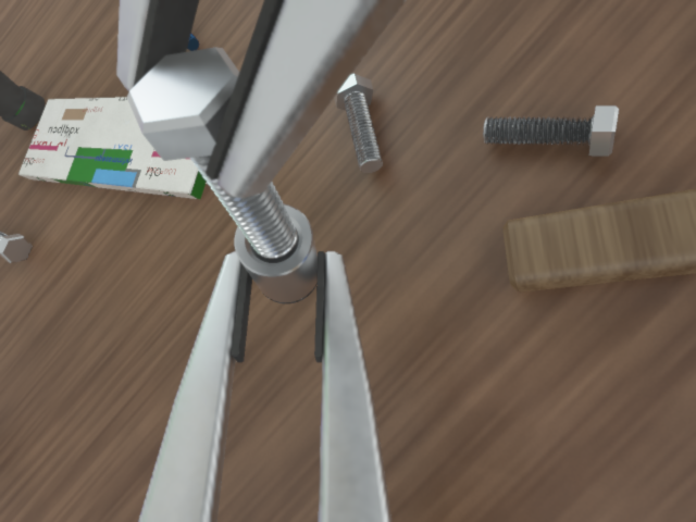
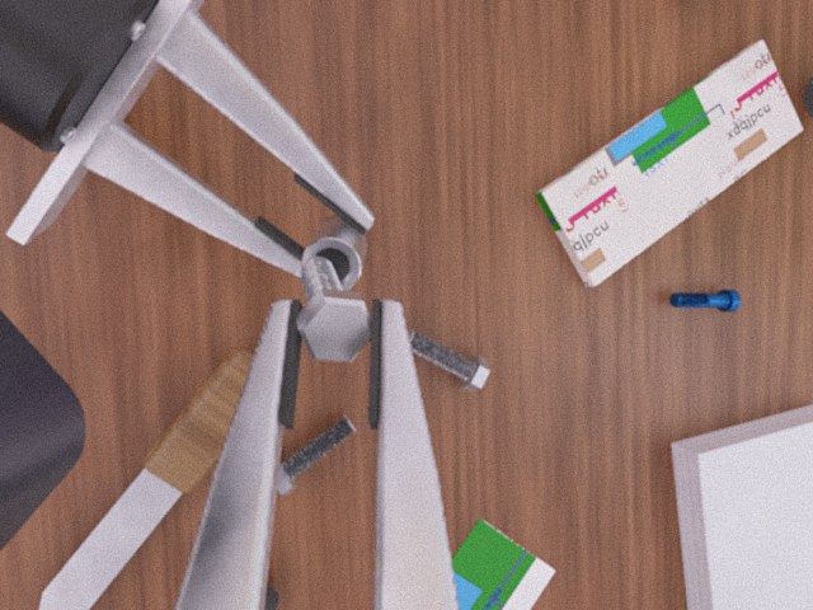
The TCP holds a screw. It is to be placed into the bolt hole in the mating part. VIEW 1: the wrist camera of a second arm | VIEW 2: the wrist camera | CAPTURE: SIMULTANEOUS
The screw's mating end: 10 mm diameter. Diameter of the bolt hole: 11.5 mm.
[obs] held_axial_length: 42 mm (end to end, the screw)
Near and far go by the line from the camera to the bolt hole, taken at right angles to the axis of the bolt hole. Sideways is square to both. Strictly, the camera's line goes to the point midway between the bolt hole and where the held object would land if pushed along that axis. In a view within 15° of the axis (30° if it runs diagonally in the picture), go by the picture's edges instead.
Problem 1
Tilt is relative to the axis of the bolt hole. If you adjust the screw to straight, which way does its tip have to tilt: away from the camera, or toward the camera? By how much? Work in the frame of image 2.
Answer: Toward the camera, 7 degrees

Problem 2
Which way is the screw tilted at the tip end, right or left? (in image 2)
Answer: Left

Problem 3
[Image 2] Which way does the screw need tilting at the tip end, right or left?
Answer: Right

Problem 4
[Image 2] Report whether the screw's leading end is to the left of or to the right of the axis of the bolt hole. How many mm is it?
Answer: 3 mm left

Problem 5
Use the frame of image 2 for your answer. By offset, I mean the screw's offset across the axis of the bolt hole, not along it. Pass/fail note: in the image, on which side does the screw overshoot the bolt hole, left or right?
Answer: Left
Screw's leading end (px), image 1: [275, 239]
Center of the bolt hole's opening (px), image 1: [273, 238]
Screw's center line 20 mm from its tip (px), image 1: [240, 181]
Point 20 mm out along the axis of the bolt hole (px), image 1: [257, 200]
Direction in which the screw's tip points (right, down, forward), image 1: [0.19, 0.49, 0.85]
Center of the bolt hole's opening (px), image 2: [331, 266]
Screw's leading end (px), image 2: [317, 272]
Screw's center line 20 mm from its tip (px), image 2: [326, 297]
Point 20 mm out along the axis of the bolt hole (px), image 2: [321, 292]
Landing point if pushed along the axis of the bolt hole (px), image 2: [320, 264]
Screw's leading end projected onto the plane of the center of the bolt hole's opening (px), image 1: [280, 249]

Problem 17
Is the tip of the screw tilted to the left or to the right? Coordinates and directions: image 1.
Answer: The tip is tilted to the right.

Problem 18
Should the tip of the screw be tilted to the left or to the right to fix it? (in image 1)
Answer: The tip should be tilted to the left.

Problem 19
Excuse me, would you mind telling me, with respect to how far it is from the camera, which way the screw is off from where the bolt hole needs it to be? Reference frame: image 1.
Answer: Too near the camera

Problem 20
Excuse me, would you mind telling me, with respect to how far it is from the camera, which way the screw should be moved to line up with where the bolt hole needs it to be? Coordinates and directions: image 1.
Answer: Farther from the camera
